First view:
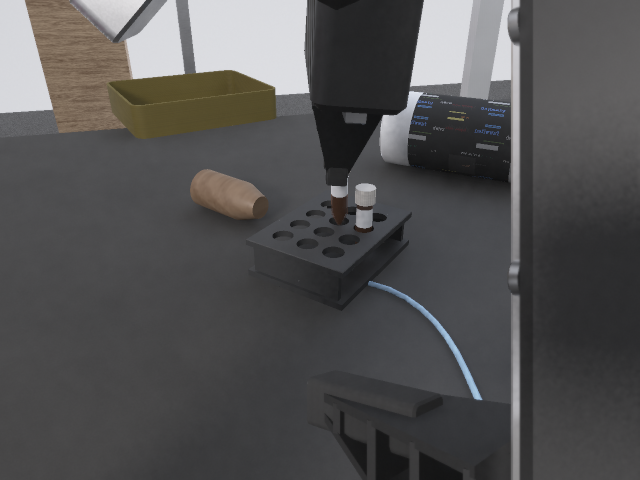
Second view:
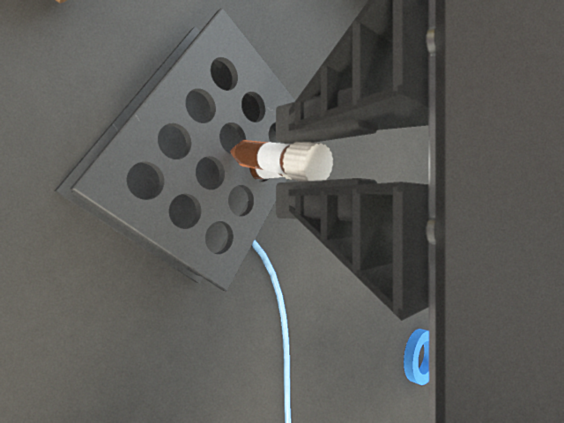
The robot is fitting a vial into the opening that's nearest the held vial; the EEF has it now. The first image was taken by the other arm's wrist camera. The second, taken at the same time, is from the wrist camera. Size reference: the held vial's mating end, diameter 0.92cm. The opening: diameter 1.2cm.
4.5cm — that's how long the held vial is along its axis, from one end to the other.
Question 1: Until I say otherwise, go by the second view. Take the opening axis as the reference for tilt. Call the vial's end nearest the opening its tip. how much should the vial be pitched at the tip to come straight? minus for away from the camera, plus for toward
+5°
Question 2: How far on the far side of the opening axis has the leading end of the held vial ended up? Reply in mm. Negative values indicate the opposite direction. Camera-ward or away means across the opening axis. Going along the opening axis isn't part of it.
-1.6
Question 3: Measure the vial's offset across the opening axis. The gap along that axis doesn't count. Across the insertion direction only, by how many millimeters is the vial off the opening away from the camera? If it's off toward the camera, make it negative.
-1.6 mm
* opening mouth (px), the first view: [339, 220]
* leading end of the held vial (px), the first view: [339, 224]
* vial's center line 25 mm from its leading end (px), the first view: [339, 188]
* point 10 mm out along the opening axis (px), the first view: [339, 205]
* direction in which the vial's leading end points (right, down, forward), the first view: [0.02, 0.76, 0.65]
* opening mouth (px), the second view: [233, 138]
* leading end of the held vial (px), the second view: [233, 151]
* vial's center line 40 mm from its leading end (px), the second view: [306, 162]
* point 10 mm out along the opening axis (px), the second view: [249, 134]
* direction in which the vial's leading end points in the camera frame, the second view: [-0.64, -0.19, 0.74]
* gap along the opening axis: 0.4 mm
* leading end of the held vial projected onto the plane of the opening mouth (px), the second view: [232, 151]
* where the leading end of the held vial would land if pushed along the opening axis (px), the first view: [339, 224]
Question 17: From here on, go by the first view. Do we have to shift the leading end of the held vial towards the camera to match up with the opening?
no
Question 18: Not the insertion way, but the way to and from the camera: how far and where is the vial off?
4.9 mm too close to the camera
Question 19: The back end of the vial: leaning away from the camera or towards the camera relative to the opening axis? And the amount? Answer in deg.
towards, 11°
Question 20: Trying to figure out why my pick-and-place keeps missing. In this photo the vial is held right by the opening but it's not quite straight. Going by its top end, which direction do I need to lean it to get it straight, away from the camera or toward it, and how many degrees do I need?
Away from the camera, 11°
